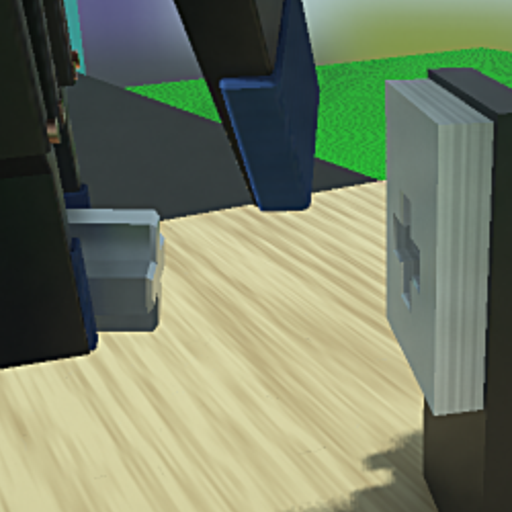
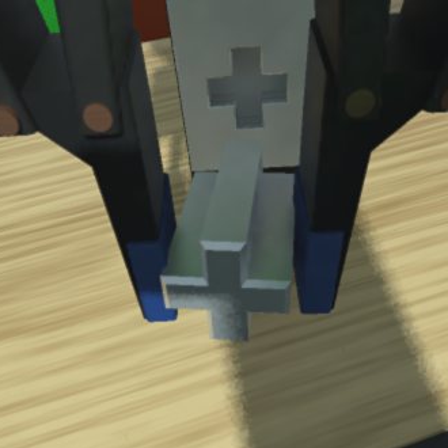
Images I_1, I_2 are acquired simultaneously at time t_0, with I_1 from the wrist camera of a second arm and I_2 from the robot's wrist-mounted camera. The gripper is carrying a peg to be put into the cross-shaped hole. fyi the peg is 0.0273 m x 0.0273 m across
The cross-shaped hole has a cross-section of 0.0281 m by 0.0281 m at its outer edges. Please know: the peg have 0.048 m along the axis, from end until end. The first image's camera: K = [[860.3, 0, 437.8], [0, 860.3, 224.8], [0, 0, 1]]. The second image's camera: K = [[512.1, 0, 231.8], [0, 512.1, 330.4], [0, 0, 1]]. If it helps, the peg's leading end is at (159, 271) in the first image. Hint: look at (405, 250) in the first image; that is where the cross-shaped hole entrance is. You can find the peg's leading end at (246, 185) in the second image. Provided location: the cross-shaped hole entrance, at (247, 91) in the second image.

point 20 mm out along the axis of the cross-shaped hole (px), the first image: (327, 257)
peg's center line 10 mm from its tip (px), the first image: (114, 270)
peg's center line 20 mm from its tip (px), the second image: (238, 226)
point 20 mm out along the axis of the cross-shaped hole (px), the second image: (247, 117)
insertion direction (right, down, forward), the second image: [0.03, -0.75, 0.66]
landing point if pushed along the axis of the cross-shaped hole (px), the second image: (247, 91)
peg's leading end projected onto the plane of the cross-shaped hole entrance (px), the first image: (405, 250)

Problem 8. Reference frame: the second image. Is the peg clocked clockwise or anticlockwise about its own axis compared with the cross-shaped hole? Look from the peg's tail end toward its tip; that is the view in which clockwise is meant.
clockwise

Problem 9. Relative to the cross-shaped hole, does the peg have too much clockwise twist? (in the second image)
Yes.

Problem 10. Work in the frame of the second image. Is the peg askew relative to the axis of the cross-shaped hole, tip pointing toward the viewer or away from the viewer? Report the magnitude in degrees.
3.5° away

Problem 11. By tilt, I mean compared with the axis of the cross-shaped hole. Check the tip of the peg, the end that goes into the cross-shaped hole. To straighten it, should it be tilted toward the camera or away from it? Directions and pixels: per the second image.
Toward the camera

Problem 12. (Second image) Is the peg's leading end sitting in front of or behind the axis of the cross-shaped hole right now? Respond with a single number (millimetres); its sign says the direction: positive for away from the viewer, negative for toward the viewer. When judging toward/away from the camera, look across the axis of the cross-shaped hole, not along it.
0.0

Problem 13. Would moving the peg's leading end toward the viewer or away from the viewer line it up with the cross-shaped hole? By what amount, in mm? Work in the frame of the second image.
0.0 mm

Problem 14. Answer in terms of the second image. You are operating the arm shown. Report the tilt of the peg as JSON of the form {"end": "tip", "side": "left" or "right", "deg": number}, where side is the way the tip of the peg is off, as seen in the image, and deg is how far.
{"end": "tip", "side": "right", "deg": 4.7}

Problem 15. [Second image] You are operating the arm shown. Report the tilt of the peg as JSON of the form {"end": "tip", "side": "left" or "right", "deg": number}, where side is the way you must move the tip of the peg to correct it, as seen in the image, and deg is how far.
{"end": "tip", "side": "left", "deg": 4.7}
